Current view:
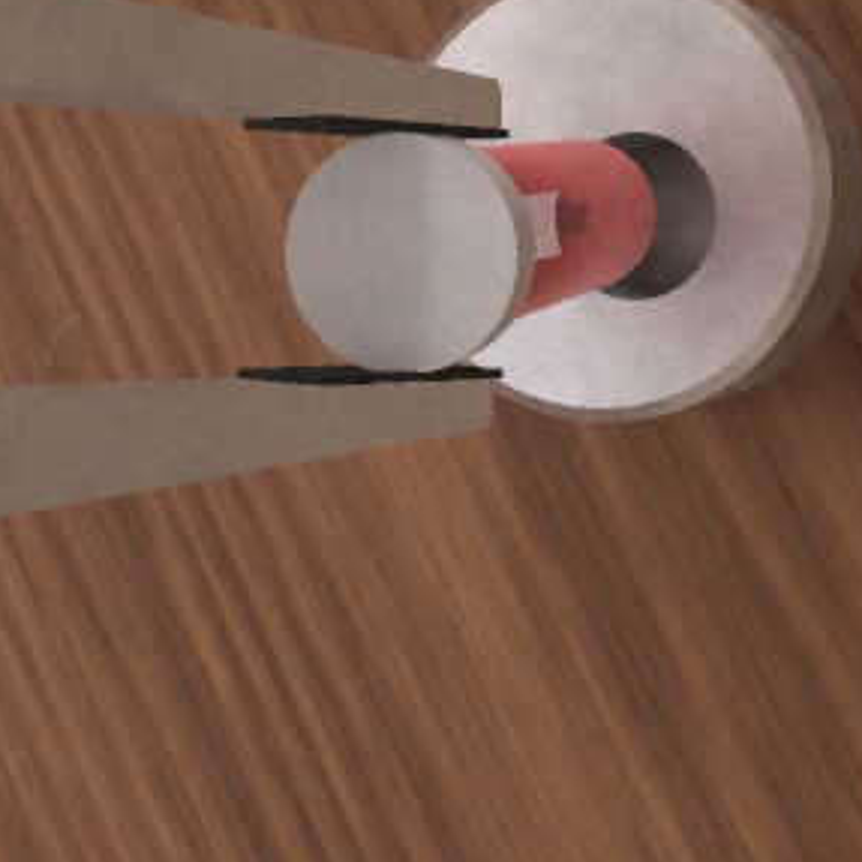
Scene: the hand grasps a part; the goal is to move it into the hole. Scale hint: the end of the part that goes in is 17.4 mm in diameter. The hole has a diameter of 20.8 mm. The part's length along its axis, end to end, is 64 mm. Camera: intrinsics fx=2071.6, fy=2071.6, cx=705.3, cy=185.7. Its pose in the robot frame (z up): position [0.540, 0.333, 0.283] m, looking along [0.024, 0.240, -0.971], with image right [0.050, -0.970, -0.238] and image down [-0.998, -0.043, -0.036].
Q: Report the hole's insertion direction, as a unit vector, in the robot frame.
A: [0.00, 0.00, -1.00]

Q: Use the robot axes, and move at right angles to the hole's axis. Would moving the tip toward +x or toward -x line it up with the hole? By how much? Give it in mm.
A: +x, 0.2 mm

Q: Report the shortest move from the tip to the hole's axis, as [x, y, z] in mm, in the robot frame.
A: [0.2, -1.3, 0.0]

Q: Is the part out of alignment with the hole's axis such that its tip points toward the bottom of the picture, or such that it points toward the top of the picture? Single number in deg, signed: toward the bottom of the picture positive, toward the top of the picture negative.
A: -4

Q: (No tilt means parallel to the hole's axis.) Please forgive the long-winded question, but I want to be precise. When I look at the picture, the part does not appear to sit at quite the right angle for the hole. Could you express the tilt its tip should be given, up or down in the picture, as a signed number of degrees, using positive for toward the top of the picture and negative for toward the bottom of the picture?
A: -4°

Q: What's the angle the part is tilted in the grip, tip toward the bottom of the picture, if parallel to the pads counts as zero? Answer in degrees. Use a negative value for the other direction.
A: -4

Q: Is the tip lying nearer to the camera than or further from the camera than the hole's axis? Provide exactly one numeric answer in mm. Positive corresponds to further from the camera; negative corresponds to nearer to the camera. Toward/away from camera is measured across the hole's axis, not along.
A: 1.3

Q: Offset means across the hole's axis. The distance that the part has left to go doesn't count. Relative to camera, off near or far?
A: Far

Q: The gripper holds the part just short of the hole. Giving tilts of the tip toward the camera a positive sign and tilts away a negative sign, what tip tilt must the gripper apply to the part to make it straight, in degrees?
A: +3°

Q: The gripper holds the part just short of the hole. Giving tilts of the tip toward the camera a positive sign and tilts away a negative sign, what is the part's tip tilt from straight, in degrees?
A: -3°
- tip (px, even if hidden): (584, 213)
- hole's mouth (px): (635, 216)
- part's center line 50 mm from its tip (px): (450, 243)
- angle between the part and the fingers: 30 degrees
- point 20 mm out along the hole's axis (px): (587, 212)
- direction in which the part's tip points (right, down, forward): [0.19, -0.04, 0.98]
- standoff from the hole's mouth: 17.0 mm
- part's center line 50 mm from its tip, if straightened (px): (424, 201)
